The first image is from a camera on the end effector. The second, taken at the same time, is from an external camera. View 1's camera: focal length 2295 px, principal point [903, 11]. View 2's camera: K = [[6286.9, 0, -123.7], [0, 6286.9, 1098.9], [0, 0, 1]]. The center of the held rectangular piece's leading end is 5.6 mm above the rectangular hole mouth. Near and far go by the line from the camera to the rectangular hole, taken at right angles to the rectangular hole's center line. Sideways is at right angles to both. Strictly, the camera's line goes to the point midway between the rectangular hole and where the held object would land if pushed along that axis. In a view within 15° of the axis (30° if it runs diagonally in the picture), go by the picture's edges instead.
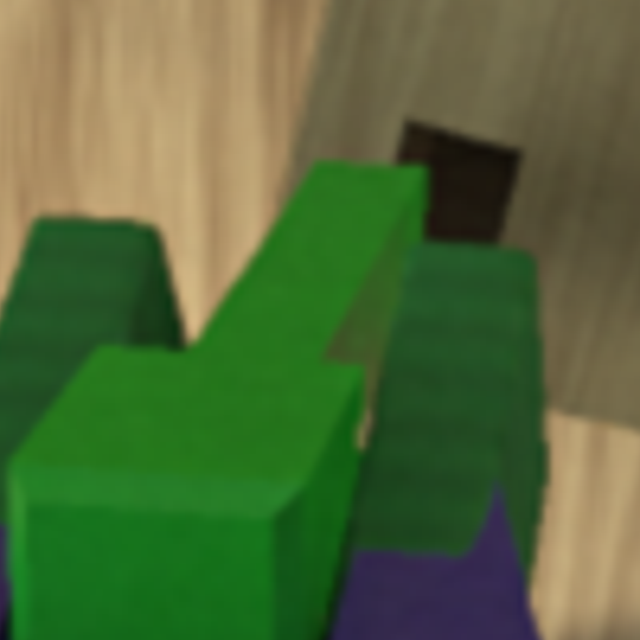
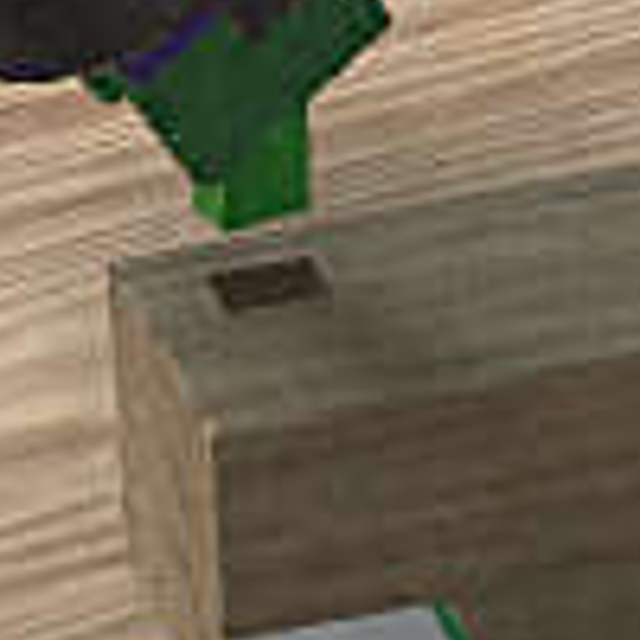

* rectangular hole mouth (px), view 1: [446, 206]
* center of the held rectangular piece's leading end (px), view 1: [369, 231]
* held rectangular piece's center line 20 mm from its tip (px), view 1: [279, 390]
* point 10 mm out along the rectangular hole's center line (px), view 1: [412, 273]
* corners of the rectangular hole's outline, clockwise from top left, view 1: [404, 117], [525, 150], [487, 292], [368, 261]
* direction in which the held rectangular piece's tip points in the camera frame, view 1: [-0.01, -0.28, 0.96]
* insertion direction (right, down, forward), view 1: [-0.01, -0.28, 0.96]
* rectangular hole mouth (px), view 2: [268, 284]
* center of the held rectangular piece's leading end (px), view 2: [251, 207]
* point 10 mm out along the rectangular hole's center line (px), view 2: [263, 175]
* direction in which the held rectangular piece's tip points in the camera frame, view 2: [0.08, 0.81, 0.58]
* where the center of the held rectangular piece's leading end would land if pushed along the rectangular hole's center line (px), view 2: [254, 267]
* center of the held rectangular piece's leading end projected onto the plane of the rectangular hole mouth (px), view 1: [390, 195]
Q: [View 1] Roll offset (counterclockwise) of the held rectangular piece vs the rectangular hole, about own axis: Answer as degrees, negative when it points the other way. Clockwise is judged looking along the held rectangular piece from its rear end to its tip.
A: 12
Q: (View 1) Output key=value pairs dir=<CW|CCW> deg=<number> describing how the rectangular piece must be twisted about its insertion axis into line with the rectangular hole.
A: dir=CW deg=12
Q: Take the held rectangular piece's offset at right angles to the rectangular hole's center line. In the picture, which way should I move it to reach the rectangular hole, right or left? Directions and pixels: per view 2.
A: right
